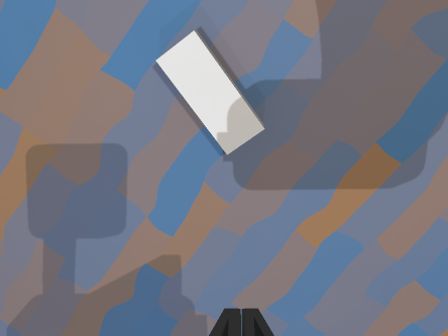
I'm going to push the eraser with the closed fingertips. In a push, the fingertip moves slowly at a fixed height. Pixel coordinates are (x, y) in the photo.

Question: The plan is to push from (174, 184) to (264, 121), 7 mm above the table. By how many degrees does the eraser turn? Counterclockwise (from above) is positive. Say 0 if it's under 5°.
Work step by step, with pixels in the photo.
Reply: In the photo, it goes mostly right.
The center of mass is at (212, 93).
The push's line passes below the center of mass.
Pushing right, below the center of mass, turns it counterclockwise.
Answer: 43
